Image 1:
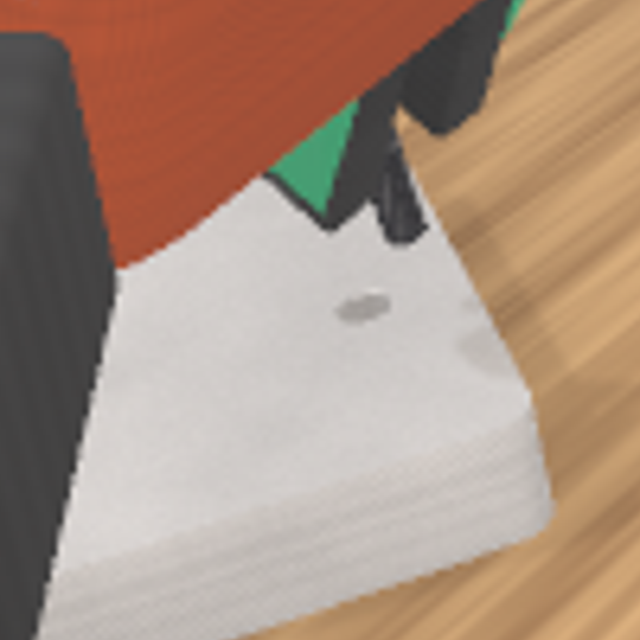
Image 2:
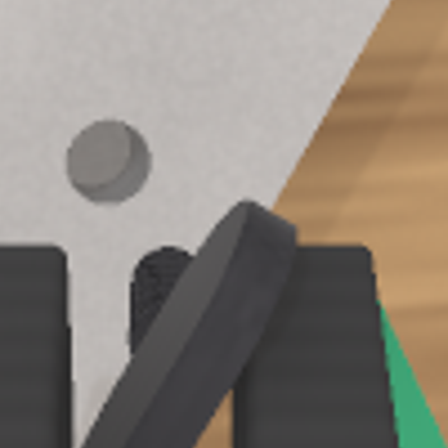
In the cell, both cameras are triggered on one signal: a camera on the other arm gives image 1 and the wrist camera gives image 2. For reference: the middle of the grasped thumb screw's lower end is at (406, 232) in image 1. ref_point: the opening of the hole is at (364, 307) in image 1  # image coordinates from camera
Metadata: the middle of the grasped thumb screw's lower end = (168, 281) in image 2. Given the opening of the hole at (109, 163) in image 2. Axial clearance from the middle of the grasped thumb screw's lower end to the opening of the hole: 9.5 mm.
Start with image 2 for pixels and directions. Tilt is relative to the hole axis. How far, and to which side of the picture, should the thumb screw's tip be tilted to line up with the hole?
9° to the left
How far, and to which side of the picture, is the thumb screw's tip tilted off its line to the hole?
9° to the right
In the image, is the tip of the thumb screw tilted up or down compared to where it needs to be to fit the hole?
up
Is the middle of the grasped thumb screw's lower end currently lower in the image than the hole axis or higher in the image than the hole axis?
Lower
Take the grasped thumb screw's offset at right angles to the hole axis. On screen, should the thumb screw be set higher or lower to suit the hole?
higher
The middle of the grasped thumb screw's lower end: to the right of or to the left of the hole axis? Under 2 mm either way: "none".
Right
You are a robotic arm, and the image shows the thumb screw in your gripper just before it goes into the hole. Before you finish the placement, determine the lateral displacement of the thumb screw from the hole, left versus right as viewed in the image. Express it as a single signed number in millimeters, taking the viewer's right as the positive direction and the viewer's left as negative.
+3 mm
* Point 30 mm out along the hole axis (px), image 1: (309, 61)
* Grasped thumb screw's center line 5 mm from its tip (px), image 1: (394, 196)
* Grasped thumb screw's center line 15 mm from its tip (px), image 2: (171, 345)
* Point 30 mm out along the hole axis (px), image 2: (181, 232)
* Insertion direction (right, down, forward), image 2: [-0.15, -0.03, 0.99]
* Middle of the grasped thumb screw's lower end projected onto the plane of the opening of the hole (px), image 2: (146, 256)
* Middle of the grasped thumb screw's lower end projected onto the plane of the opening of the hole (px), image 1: (422, 309)
